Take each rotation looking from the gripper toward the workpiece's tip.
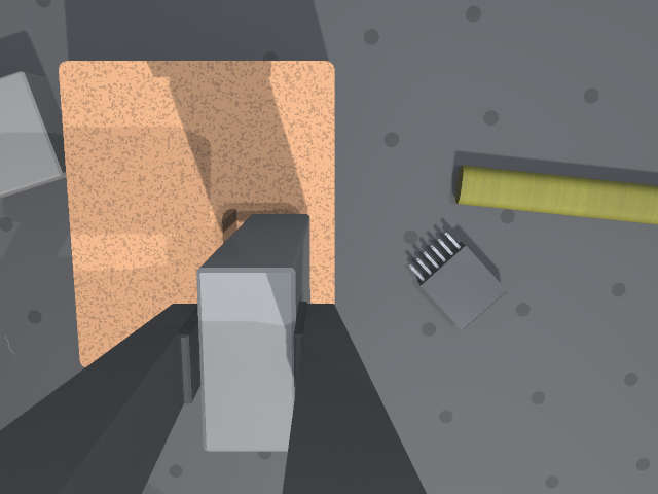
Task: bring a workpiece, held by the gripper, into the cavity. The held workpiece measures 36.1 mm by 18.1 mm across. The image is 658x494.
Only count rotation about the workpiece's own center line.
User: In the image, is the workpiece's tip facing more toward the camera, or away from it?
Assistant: away
